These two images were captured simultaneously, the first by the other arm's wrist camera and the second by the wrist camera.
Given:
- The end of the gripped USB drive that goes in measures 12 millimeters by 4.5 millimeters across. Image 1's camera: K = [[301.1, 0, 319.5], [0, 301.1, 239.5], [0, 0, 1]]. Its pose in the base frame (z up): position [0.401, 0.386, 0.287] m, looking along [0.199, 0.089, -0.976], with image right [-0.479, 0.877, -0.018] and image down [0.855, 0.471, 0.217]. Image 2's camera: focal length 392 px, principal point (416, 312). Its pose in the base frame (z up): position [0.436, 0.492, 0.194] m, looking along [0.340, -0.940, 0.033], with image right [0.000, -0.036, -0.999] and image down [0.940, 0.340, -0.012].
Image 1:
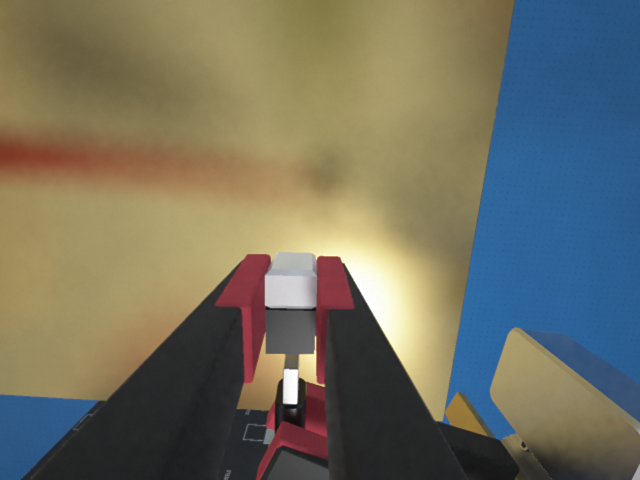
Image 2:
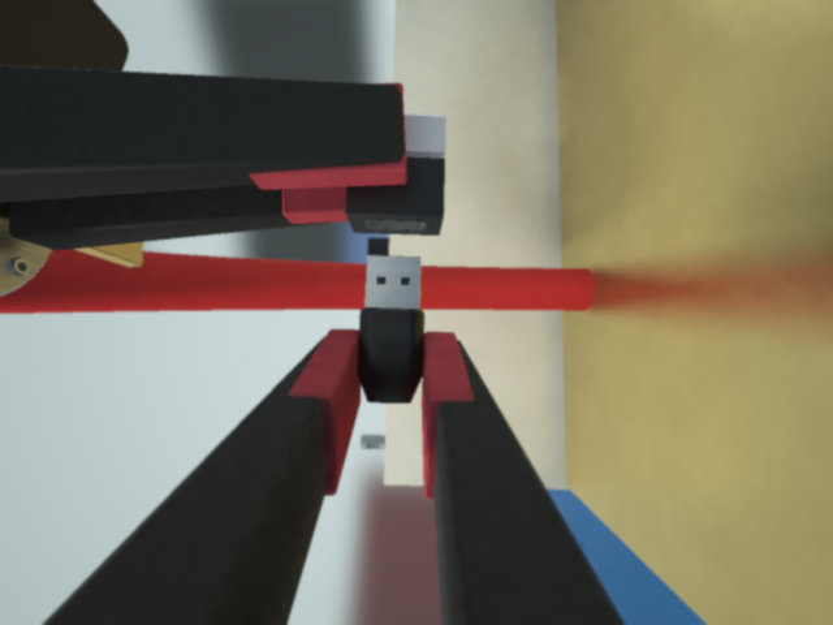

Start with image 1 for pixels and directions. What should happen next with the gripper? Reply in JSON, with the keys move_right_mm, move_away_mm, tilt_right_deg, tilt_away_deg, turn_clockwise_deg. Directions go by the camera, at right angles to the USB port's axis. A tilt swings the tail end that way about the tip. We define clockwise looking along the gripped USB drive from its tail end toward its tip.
{"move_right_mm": 0.0, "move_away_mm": 0.0, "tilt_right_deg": 0, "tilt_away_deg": 0, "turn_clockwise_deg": 0}
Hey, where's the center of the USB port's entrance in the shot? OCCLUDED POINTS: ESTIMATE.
(292, 334)
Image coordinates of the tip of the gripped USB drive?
(291, 357)
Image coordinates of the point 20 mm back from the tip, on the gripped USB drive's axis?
(290, 411)
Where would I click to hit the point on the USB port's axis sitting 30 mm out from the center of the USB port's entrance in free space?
(290, 417)
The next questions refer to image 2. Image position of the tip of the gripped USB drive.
(394, 258)
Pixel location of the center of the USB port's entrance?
(395, 225)
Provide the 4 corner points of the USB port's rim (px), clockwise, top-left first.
(366, 220), (423, 222), (423, 229), (369, 228)
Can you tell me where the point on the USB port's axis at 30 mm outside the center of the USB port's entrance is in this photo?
(391, 356)
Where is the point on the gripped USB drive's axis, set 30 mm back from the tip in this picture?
(389, 392)
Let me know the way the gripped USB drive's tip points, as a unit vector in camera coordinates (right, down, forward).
[0.03, -0.99, 0.12]
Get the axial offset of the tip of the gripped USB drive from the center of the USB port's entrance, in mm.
7.7 mm
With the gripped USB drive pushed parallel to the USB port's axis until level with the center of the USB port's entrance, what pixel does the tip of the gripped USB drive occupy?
(395, 225)
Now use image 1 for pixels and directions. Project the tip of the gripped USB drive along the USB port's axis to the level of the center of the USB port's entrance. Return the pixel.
(292, 334)
